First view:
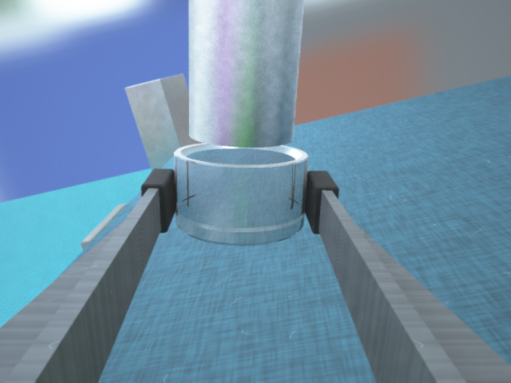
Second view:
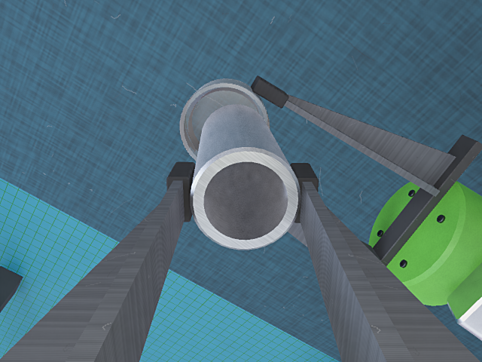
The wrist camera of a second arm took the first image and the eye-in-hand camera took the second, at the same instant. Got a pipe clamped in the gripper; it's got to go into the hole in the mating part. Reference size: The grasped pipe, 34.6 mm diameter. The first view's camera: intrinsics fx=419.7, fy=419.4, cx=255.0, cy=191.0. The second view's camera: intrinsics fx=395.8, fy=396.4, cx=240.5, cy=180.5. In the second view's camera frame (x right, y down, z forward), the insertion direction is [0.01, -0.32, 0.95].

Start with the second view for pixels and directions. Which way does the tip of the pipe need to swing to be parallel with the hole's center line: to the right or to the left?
right

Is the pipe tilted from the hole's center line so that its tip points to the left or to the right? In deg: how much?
left, 3.4°

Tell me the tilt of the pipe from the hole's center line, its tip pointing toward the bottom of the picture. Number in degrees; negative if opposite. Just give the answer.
-0.6
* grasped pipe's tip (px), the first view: (241,135)
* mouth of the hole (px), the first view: (241,152)
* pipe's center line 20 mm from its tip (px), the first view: (243,73)
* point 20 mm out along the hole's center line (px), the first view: (242,94)
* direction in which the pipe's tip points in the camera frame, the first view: [-0.05, 0.94, 0.32]
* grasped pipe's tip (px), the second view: (235,138)
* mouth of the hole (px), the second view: (224,128)
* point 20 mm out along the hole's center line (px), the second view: (222,137)
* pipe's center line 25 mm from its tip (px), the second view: (237,151)
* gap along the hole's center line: 7 mm
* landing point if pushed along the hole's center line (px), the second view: (235,135)
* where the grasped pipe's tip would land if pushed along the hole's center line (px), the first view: (240,155)

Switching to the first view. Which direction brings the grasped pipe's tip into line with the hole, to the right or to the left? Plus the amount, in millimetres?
0 mm
